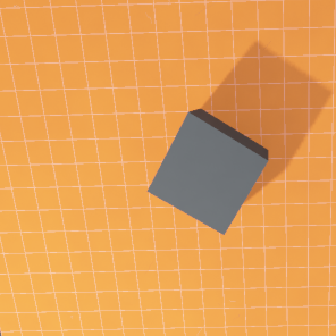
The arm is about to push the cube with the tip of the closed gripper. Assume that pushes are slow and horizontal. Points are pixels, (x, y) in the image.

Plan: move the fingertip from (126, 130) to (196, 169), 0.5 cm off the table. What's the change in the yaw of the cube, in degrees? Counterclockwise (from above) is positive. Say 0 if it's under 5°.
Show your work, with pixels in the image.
In the image, it goes mostly right.
The center of mass is at (211, 169). Projected to the push's height, it's at (215, 164).
The push's line passes below the center of mass.
Pushing right, below the center of mass, turns it counterclockwise.
Answer: 32
